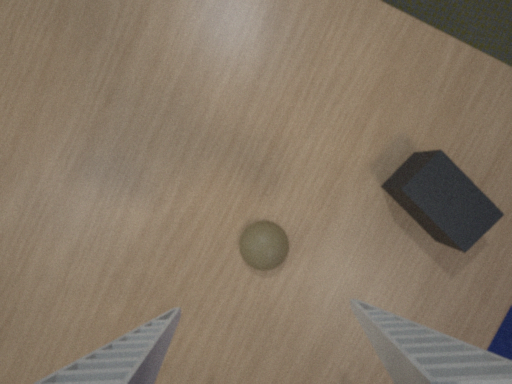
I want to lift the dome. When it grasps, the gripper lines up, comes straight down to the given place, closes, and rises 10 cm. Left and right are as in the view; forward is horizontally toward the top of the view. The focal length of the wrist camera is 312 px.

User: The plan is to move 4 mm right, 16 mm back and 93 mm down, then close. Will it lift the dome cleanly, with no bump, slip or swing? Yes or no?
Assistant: No

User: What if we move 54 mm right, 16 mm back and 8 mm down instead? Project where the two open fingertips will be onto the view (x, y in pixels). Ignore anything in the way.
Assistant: (281, 332) and (441, 324)

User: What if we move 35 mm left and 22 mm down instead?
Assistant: (131, 295) and (281, 287)

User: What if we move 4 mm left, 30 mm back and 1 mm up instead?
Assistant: (174, 366) and (342, 358)

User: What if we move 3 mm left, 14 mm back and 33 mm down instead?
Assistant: (188, 309) and (328, 302)

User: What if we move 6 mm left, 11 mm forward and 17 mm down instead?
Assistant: (176, 280) and (330, 272)

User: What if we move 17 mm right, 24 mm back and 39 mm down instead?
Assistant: (221, 319) and (357, 313)

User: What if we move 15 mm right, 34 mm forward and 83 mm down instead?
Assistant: (224, 220) and (338, 215)

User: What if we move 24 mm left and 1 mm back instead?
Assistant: (135, 313) and (305, 305)
